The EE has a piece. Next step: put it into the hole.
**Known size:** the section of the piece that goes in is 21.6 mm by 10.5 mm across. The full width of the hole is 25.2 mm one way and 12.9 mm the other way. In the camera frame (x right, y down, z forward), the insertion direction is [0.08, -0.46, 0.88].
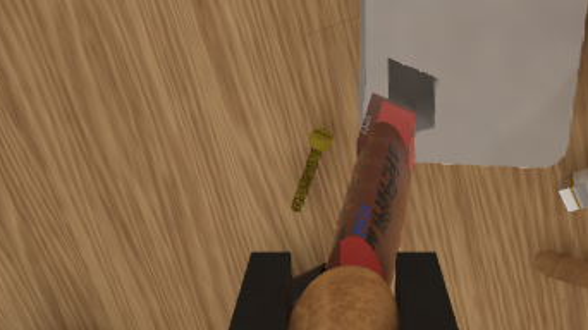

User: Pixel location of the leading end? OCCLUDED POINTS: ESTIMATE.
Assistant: [394, 132]

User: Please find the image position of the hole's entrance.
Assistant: [410, 102]

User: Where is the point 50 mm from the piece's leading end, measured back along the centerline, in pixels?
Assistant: [362, 263]

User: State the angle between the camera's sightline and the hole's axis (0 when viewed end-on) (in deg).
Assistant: 28 degrees

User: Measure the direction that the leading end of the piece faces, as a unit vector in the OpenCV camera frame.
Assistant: [0.17, -0.46, 0.87]

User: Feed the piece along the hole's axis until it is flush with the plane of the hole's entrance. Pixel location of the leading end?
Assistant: [397, 87]

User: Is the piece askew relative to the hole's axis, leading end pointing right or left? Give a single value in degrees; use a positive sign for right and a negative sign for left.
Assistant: 5

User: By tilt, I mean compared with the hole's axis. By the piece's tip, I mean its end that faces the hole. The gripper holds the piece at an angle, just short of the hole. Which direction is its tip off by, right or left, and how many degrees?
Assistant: Right, 5 degrees

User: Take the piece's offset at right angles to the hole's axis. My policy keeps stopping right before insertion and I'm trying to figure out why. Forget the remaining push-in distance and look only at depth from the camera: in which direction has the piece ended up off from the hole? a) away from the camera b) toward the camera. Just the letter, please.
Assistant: b

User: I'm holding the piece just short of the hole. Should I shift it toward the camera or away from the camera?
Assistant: I should shift it away from the camera.

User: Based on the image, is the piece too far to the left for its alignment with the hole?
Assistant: Yes

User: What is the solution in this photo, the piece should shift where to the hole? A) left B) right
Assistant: B
